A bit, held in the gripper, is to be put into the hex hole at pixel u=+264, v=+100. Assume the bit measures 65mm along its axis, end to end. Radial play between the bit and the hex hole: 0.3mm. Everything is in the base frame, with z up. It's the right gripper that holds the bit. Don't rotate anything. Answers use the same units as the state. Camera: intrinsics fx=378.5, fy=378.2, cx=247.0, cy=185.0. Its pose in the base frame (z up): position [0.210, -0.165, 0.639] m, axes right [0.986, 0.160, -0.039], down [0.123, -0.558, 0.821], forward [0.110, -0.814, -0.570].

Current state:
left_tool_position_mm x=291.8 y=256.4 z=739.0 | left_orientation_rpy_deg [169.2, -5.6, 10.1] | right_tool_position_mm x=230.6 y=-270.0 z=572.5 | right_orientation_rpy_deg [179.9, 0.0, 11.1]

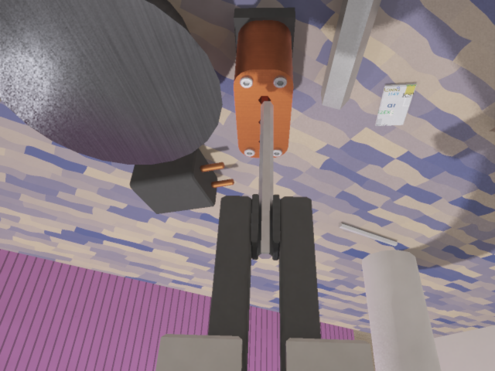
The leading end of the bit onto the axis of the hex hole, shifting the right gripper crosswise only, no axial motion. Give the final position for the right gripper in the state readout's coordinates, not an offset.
x=230.5 y=-275.2 z=572.5
